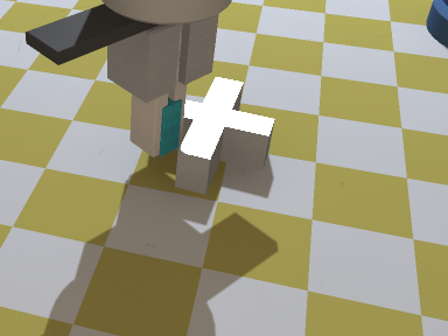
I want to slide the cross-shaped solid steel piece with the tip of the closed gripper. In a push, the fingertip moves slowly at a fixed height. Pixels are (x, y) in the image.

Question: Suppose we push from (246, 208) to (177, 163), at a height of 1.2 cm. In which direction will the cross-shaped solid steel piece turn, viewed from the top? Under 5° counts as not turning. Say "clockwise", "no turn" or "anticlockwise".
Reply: clockwise
